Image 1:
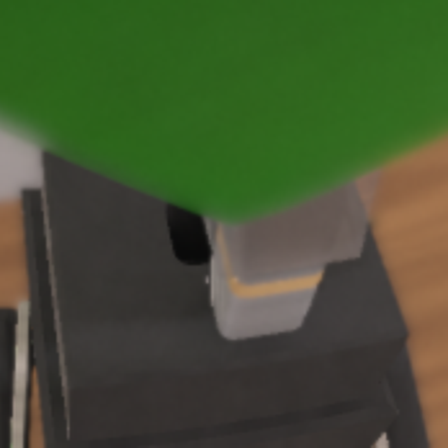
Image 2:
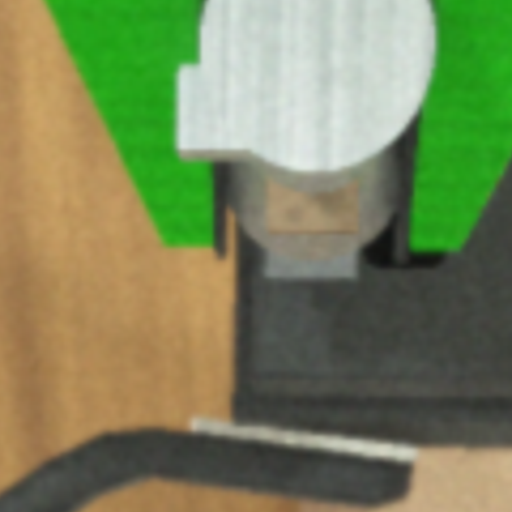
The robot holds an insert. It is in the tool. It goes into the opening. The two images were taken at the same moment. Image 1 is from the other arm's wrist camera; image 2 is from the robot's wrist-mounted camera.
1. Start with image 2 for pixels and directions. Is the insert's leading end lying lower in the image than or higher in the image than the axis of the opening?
lower
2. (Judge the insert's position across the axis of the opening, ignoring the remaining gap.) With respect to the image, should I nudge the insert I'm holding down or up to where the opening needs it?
up
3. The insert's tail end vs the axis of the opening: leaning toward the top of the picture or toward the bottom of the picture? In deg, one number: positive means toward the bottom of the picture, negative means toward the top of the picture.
0.0
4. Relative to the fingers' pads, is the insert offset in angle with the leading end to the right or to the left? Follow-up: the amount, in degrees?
0.0 degrees
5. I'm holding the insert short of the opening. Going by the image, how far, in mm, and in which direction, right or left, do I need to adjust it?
5.7 mm, right
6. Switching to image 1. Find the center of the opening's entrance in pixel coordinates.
(213, 225)
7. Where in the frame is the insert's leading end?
(253, 304)
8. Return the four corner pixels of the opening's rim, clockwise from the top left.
(161, 194), (247, 184), (266, 255), (176, 267)
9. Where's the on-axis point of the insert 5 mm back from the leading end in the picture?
(266, 261)
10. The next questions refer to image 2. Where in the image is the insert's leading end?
(311, 242)
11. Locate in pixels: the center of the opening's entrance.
(405, 225)
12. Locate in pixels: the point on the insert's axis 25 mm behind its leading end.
(313, 164)
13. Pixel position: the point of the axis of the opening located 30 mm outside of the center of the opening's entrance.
(427, 123)
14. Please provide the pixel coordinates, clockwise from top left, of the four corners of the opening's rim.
(364, 182), (449, 182), (446, 269), (362, 268)
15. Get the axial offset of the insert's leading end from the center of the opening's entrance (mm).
0.2
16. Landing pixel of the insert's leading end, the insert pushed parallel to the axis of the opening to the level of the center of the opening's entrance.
(311, 242)
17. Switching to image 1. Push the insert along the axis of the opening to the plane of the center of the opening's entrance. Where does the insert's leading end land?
(252, 305)
